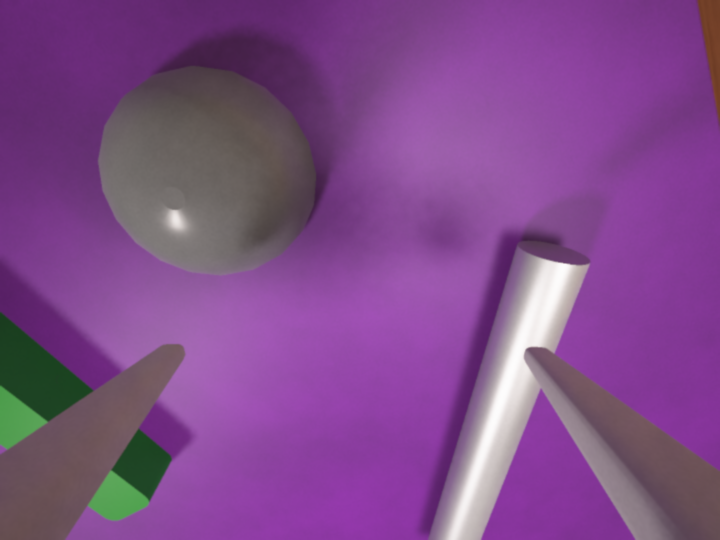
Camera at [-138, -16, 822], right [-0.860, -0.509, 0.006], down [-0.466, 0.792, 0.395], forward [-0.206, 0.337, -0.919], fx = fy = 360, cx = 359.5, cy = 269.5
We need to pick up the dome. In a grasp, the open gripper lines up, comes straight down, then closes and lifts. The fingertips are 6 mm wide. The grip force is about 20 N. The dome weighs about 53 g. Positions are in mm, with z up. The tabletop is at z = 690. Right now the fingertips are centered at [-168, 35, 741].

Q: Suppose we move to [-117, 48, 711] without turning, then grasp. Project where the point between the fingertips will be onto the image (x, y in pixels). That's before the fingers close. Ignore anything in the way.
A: [203, 261]

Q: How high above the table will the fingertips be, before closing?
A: 21 mm

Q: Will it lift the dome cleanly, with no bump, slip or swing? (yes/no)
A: no

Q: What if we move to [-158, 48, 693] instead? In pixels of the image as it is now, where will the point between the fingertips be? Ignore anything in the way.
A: [319, 293]

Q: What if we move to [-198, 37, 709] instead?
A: [423, 338]

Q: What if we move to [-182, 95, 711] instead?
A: [313, 427]

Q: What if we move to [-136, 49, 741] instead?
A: [226, 339]

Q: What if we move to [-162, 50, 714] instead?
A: [321, 328]

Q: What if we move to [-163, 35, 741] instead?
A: [339, 344]

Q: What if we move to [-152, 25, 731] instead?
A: [324, 280]
